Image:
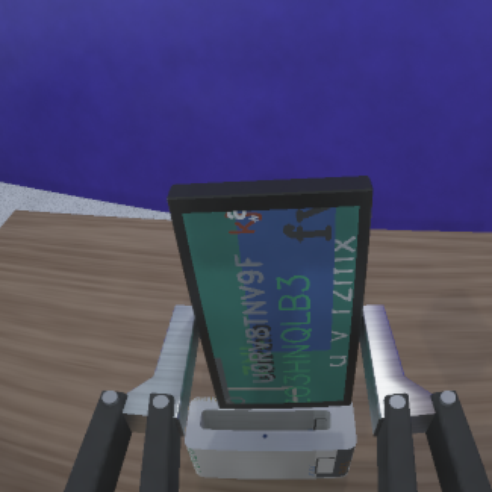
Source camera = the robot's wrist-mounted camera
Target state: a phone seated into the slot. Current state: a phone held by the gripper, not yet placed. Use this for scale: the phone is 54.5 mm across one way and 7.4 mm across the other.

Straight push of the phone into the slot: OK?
No. Swing the phone's top 2° right, pivoting on its tip. Move the phone 8.4 mm left. Then slide it straight in.
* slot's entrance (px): (265, 420)
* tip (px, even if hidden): (284, 401)
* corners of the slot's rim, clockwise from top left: (201, 409), (330, 409), (331, 429), (199, 428)
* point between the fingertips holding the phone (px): (279, 318)
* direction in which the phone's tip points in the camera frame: [0.07, 0.84, 0.54]
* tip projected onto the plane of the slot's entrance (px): (284, 420)
